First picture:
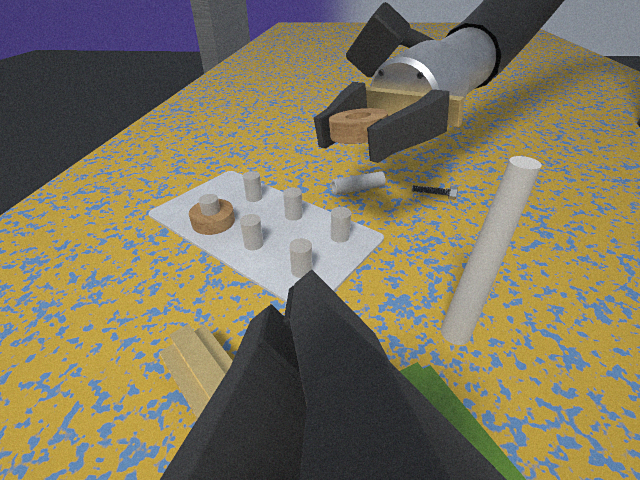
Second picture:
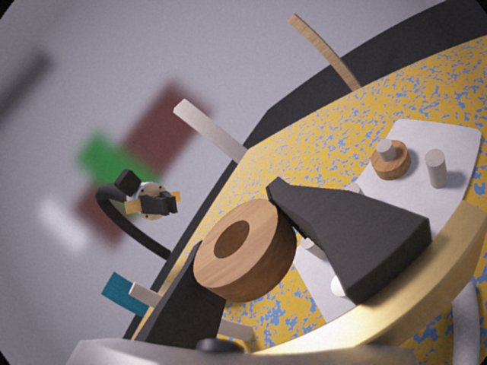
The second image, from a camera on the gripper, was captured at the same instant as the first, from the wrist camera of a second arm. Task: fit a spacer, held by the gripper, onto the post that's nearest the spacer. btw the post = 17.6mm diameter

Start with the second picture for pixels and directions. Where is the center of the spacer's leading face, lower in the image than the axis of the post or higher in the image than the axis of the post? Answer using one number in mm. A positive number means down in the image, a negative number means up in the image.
4.9
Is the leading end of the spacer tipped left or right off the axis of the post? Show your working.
Leading end at (252, 257)
10 mm back along its center line: (237, 244)
If it were straight, that would be at (234, 246)
The difference has a component of 3.6 px right
At about 2.08 px/mm, that's 3.6 / 2.08 = 1.7 mm
Its rear end leans asin(1.7 / 10) = 10° that way, so its leading end points left
=> left
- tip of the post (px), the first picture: (341, 212)
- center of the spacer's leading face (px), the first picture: (359, 134)
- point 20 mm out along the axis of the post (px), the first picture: (342, 192)
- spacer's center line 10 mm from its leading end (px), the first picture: (358, 121)
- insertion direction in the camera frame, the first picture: [0.02, 0.78, 0.63]
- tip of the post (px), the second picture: (342, 283)
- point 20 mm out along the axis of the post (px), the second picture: (329, 275)
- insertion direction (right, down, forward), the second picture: [0.75, 0.59, 0.31]
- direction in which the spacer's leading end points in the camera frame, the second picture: [0.62, 0.70, 0.35]
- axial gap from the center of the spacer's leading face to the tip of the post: 71.6 mm
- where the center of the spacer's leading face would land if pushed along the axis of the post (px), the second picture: (332, 296)
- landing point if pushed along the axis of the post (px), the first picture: (352, 215)
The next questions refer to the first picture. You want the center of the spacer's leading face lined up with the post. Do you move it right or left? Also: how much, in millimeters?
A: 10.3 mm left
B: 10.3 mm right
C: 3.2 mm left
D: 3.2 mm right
A
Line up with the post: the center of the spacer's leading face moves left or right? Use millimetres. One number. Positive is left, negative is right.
10.3
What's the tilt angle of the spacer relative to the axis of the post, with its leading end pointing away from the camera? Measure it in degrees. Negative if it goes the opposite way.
-6
